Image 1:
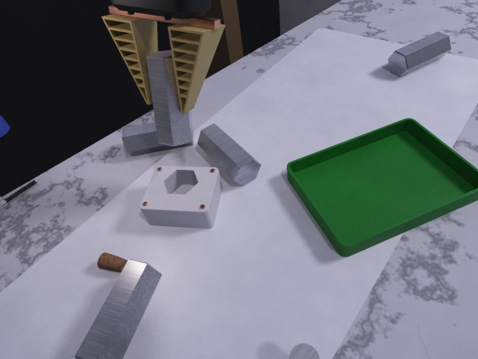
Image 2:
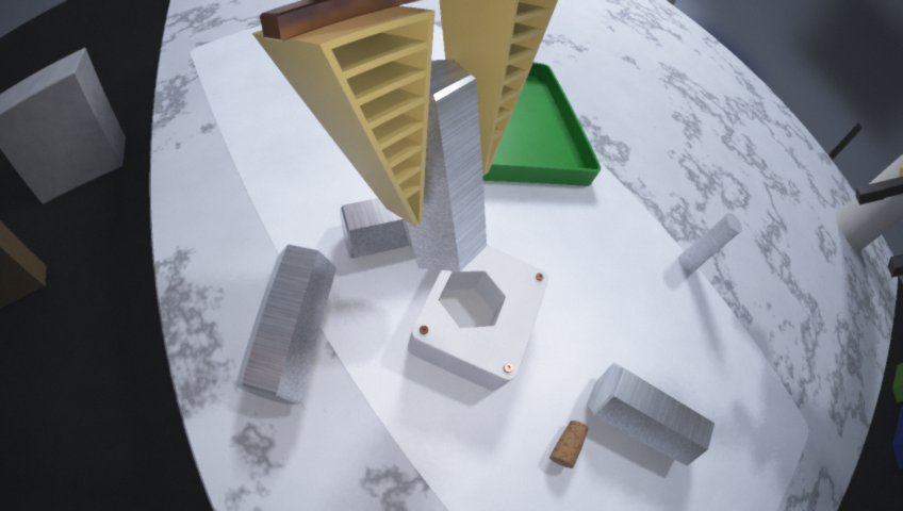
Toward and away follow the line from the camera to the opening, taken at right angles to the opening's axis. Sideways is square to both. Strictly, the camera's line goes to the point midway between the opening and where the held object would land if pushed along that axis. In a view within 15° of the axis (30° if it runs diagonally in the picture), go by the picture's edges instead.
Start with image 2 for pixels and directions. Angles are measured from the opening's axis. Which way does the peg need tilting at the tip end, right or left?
Left

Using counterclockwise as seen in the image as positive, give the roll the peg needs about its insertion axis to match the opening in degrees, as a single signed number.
19

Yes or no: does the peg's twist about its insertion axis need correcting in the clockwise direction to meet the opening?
No

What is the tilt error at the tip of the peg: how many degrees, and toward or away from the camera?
4° toward the camera

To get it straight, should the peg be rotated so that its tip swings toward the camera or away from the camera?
Away from the camera

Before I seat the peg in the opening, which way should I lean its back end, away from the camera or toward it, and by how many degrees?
Toward the camera, by 4 degrees.

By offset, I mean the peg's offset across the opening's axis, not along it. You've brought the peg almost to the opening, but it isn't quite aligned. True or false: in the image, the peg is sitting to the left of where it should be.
True

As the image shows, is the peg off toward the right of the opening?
No

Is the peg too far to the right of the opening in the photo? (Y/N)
N
